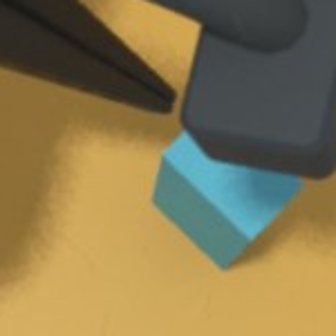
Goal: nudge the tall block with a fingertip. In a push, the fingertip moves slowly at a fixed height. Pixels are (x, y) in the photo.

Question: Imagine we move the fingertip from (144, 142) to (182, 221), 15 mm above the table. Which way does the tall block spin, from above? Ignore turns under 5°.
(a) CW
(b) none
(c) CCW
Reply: c
